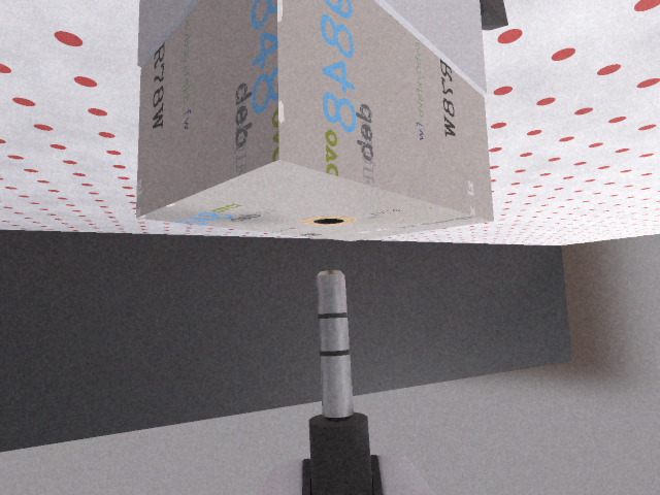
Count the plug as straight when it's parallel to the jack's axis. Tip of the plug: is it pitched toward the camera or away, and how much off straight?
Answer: Away, 5°

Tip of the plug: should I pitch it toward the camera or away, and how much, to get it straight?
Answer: Toward, 5°

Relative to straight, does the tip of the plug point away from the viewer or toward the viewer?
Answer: away

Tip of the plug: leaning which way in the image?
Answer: Left
